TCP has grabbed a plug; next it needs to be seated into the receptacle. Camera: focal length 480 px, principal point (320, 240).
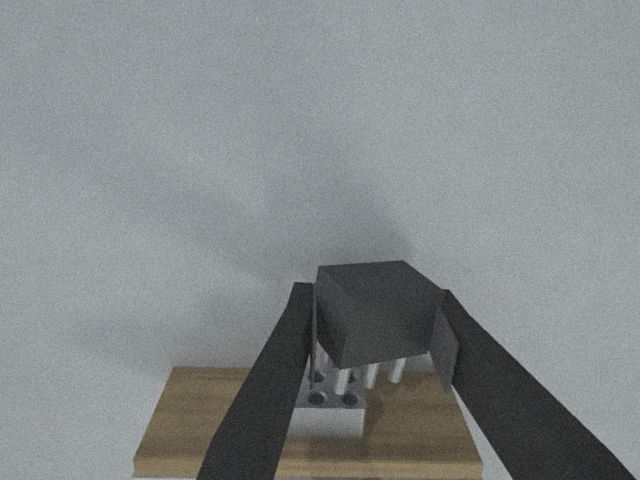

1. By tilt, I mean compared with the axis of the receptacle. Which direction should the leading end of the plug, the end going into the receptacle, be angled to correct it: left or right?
right
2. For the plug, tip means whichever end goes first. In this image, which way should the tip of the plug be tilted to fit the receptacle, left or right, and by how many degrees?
Right, 7 degrees
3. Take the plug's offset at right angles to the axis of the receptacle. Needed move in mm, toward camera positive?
5.6 mm
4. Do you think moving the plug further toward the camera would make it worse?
No
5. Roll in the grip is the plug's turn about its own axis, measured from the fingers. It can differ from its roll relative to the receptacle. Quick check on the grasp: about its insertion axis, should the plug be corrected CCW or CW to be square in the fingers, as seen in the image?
CW
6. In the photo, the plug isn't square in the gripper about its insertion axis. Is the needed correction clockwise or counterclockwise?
Clockwise
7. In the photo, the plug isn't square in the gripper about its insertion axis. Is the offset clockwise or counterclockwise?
Counterclockwise
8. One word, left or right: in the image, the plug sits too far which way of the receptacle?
right
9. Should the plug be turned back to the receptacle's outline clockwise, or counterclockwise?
clockwise
